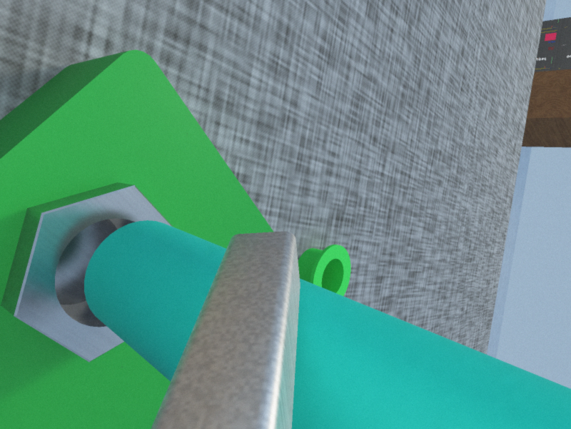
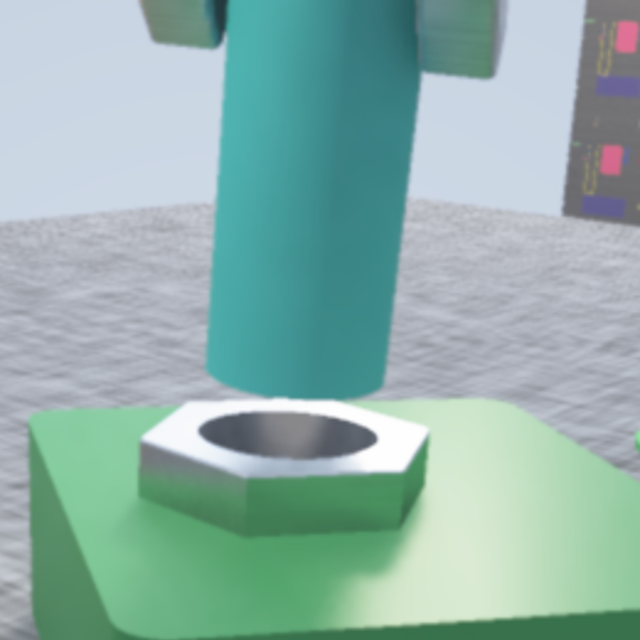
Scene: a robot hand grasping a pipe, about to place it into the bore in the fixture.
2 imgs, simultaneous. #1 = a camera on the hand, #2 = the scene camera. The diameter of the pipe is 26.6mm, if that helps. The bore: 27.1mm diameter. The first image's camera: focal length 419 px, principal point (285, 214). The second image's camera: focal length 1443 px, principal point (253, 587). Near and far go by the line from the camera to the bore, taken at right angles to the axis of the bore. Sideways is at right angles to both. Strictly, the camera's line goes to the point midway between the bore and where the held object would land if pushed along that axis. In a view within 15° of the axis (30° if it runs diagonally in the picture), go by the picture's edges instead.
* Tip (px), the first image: (141, 274)
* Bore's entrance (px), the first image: (113, 272)
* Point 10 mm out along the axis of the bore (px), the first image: (134, 281)
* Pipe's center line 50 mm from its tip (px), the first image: (295, 367)
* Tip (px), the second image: (294, 372)
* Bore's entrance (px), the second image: (288, 433)
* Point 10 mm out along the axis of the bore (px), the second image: (291, 366)
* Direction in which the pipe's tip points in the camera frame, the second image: [-0.08, 0.90, 0.44]
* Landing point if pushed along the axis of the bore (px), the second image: (291, 428)
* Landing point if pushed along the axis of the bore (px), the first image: (123, 267)

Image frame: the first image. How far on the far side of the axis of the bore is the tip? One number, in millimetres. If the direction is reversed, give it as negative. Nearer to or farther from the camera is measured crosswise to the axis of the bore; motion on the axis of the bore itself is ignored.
1.9
